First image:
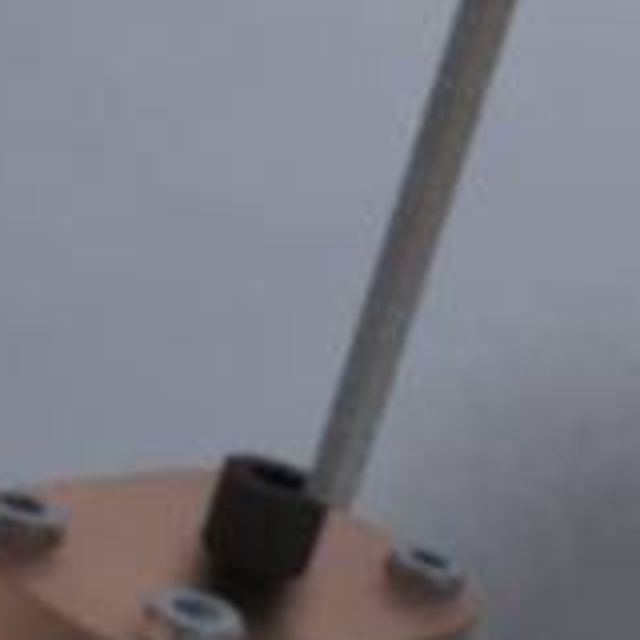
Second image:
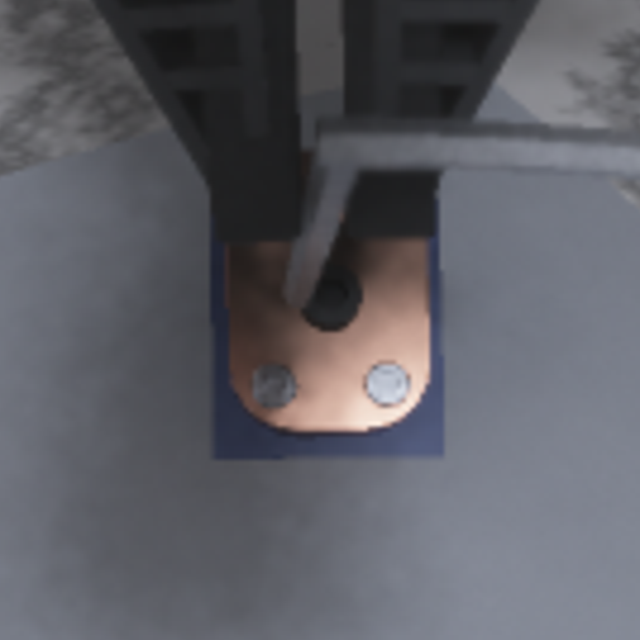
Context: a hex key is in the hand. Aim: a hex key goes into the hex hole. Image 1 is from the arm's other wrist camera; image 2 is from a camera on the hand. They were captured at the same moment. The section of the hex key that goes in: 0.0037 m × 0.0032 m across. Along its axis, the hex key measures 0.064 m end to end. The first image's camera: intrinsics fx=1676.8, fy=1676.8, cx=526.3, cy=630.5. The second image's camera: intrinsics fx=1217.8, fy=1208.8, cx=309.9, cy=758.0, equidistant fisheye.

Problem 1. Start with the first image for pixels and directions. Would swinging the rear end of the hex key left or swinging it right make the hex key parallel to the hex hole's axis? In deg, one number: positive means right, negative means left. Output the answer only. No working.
1
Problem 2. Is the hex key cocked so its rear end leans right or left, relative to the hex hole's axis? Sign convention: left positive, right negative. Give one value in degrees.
1
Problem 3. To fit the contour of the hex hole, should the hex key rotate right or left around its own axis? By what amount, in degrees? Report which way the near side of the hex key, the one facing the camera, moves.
Unclear from this view: probably between 18° left and 14° right. A closer look or another angle would help.
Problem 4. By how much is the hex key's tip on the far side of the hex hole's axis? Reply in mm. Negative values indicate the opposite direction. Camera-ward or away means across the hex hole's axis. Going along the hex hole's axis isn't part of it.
-2.0
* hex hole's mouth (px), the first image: (279, 478)
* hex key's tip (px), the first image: (327, 501)
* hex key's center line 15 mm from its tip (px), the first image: (400, 275)
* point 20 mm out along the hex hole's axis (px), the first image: (379, 179)
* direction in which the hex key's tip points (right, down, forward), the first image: [-0.33, 0.90, 0.28]
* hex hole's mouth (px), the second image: (331, 294)
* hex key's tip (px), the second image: (298, 294)
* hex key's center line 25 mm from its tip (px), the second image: (310, 251)
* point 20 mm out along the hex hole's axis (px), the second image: (337, 254)
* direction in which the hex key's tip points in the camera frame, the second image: [-0.06, -0.21, 0.98]
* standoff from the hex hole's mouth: 0.2 mm
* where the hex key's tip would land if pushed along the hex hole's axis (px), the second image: (298, 294)
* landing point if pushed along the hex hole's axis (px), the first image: (326, 504)
